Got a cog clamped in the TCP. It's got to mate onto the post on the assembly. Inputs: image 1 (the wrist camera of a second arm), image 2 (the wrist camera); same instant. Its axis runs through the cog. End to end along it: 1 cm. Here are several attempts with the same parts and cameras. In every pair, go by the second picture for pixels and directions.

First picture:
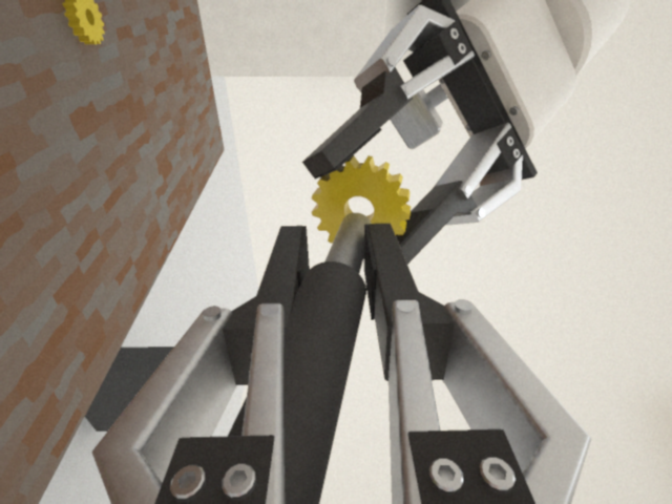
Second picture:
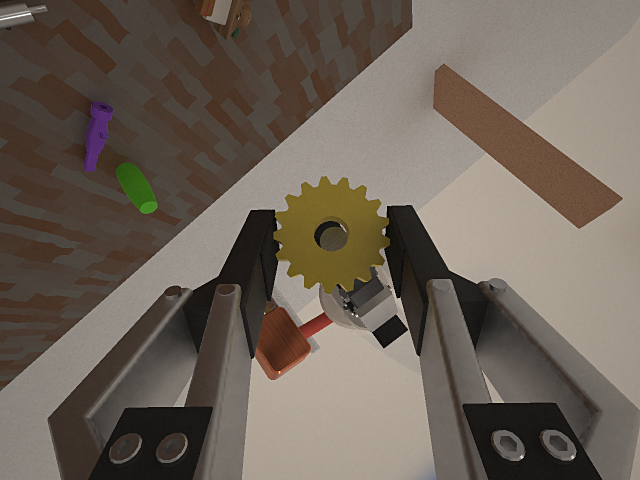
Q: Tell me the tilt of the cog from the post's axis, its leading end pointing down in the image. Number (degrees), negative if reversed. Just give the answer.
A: 0.0

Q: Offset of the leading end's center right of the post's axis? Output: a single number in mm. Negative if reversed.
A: -1.7

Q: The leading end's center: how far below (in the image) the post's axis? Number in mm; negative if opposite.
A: 0.1

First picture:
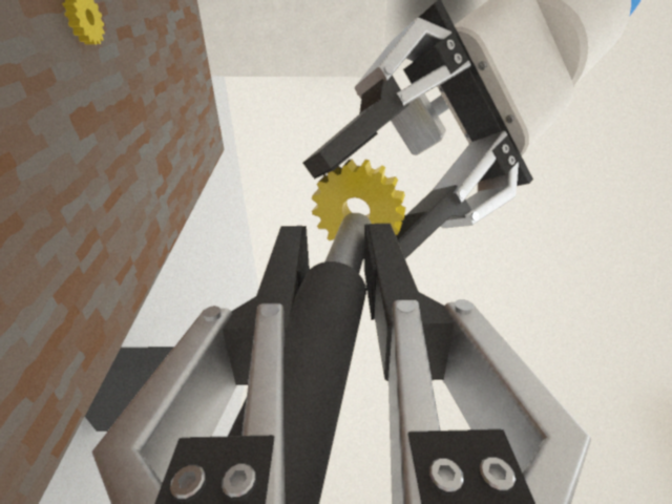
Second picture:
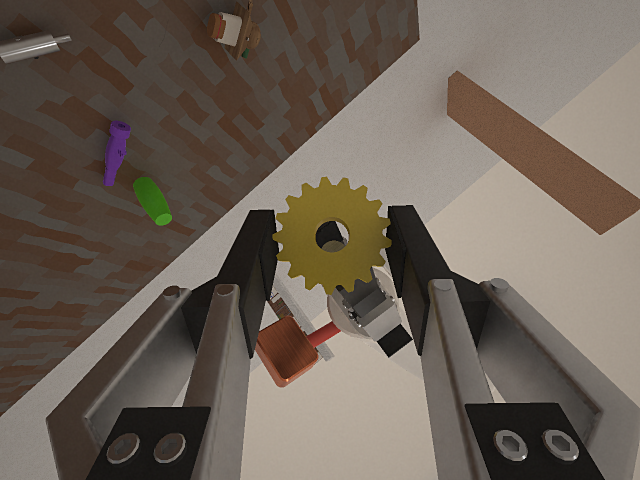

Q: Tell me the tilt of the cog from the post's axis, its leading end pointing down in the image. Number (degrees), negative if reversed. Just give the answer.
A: -3.3

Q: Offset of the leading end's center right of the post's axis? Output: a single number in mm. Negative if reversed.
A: 0.1

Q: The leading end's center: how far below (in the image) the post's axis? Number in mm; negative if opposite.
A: -4.7

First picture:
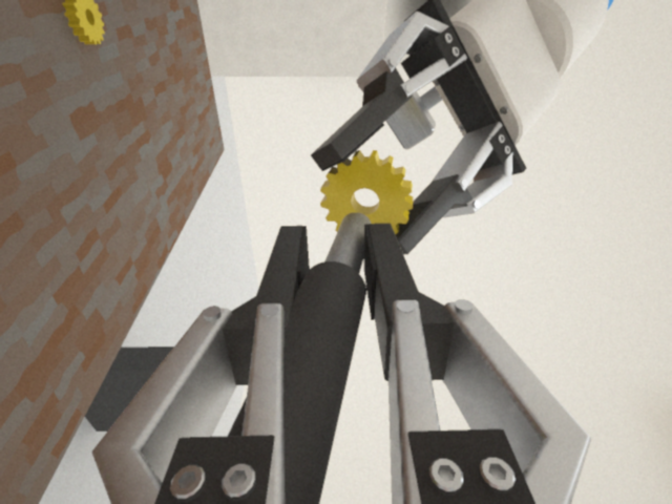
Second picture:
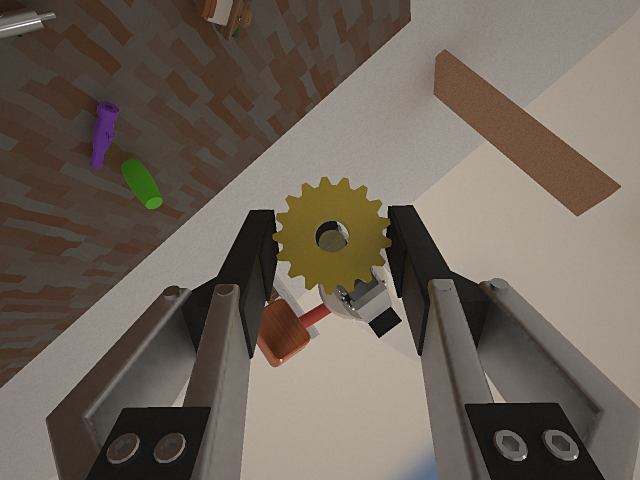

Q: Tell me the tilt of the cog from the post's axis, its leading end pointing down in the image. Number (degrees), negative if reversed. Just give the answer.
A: 0.0

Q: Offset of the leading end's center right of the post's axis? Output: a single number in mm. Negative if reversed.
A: 0.0

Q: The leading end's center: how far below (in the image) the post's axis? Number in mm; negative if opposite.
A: 0.0

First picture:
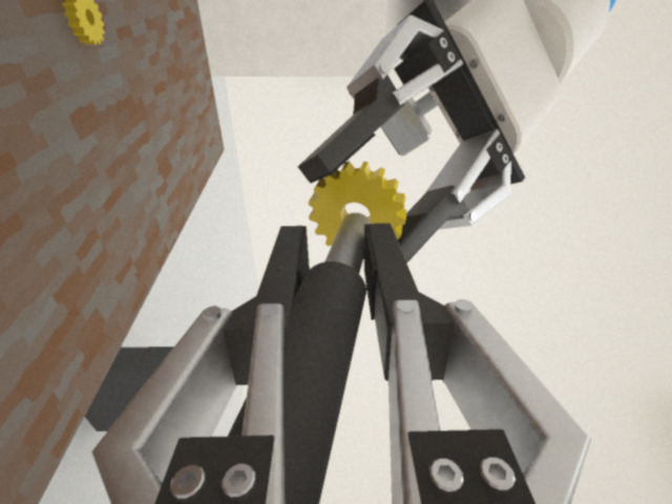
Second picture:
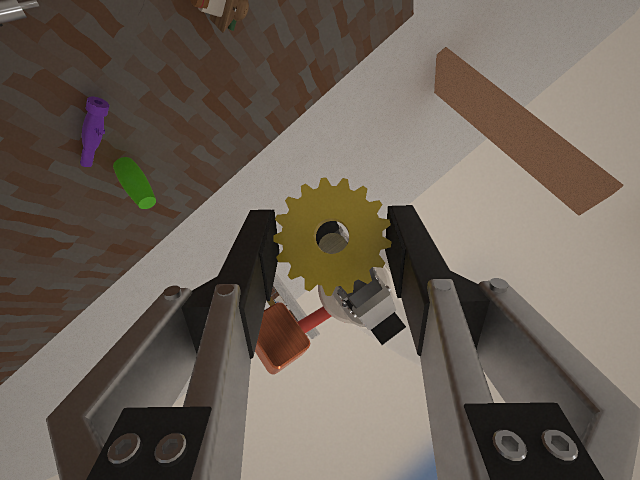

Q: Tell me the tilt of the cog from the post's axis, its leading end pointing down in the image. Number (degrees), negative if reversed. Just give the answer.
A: -2.7

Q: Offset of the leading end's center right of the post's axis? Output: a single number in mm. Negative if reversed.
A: -0.3

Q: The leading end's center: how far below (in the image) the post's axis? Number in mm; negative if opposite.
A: -3.2

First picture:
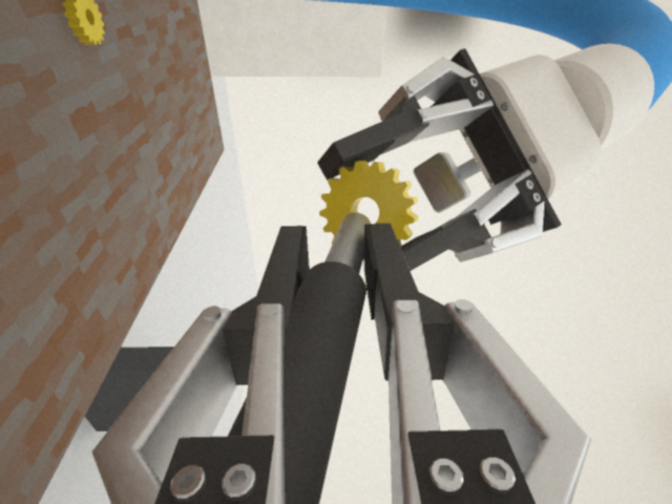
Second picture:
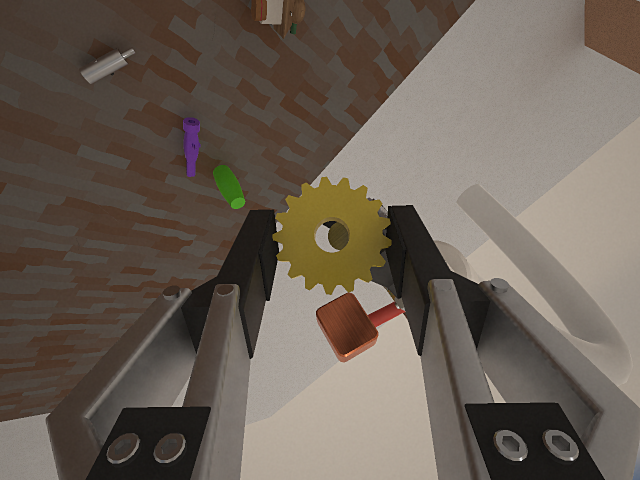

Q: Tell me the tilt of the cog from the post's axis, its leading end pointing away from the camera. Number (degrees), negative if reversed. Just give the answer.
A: 19.7

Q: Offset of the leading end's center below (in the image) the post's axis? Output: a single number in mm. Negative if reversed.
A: 1.6

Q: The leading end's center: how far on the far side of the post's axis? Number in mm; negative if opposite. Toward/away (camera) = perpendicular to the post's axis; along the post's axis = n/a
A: -0.8
